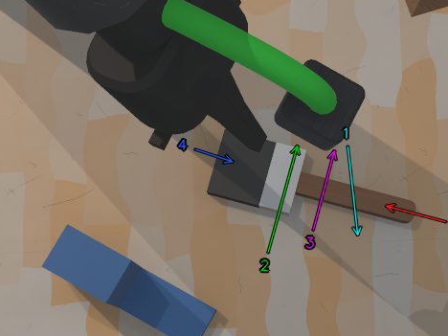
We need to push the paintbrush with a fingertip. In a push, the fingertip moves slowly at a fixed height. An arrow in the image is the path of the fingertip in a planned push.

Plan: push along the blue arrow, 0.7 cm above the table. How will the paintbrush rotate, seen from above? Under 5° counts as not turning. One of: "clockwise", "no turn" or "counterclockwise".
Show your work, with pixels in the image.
The push goes from (195, 149) to (232, 161).
In the image, it goes mostly right.
The center of mass is at (292, 181).
The push's line passes through the center of mass.
Pushing right, through the center of mass, slides it with almost no turn.
Answer: no turn
